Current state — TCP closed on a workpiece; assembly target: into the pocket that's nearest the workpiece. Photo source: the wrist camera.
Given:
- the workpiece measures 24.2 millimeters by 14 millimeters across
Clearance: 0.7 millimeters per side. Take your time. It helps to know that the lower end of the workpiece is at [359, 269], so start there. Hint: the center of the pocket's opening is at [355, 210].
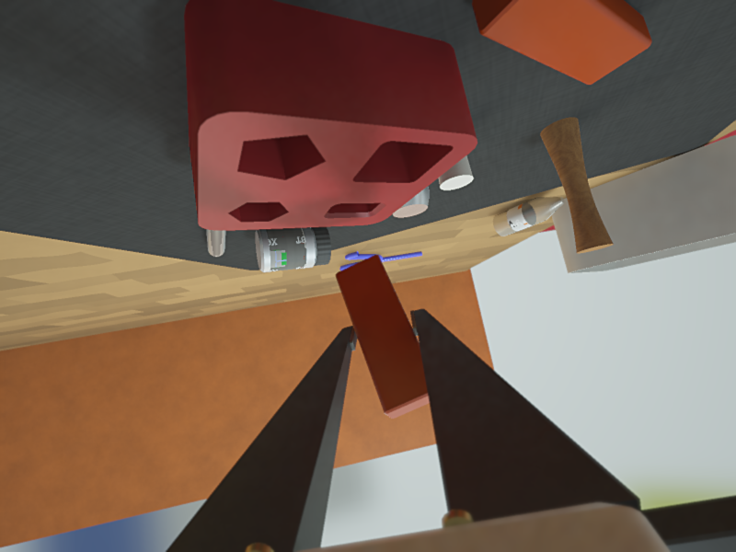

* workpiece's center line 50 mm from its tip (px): [395, 357]
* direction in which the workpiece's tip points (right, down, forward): [-0.33, -0.77, 0.54]
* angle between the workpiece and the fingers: 43 degrees
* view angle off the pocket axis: 70 degrees
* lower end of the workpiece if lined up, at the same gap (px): [365, 266]
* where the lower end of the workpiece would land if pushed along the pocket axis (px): [349, 216]
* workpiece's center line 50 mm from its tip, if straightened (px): [377, 368]
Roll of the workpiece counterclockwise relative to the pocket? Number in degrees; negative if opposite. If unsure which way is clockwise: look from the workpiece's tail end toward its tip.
+35
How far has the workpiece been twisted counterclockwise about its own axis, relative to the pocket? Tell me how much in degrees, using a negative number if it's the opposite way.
+35
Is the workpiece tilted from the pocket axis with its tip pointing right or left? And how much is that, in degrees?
left, 10 degrees
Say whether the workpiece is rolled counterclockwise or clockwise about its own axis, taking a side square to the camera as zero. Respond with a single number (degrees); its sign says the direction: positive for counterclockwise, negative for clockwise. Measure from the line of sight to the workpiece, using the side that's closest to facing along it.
+5
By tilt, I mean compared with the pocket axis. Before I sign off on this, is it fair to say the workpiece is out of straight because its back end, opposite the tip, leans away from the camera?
No
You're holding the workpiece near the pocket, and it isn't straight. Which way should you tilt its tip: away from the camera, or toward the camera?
toward
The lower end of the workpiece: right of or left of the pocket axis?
left
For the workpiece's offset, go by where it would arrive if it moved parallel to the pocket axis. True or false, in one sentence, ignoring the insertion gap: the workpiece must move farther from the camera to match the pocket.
False, it must not move farther from the camera.
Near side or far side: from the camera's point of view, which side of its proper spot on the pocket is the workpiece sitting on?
Far side
